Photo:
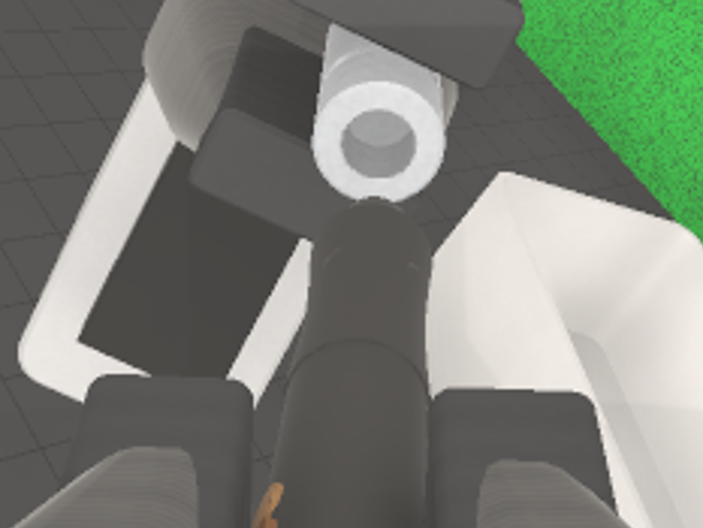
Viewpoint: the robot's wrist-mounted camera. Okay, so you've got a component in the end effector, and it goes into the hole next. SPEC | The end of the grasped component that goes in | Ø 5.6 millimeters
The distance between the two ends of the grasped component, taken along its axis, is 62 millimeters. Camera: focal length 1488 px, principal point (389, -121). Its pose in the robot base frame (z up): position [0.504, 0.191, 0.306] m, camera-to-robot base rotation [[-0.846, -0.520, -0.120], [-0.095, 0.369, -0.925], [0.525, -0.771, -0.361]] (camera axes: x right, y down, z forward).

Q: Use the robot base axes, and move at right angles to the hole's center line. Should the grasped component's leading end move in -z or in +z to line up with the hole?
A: +z
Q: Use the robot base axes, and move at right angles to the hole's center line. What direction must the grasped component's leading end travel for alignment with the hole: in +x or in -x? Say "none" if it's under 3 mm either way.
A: none
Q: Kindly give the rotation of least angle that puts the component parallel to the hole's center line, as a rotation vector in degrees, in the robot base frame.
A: [-3, -1, 3]
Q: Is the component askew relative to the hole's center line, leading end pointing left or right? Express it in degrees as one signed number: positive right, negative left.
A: 1
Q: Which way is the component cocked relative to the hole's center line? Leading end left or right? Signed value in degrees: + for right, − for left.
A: 1
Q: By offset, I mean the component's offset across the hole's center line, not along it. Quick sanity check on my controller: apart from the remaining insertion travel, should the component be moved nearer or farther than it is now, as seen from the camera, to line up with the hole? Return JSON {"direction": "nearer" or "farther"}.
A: {"direction": "nearer"}
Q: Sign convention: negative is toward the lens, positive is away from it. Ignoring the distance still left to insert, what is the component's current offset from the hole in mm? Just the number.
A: 4.8
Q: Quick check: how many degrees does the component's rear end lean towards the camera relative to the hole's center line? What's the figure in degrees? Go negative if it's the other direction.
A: 4
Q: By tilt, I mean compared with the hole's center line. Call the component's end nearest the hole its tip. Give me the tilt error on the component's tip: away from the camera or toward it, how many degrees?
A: Away from the camera, 4°
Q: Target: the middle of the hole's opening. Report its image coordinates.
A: (378, 145)
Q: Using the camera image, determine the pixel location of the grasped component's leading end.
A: (374, 227)
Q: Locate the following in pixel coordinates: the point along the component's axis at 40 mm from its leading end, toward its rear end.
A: (346, 507)
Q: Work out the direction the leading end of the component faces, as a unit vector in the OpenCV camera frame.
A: [0.03, -0.16, 0.99]
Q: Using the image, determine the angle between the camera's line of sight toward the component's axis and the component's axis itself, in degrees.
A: 23°
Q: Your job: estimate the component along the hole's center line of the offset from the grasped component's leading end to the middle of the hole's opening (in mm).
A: 5.6 mm
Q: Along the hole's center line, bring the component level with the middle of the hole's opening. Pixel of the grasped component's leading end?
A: (376, 196)
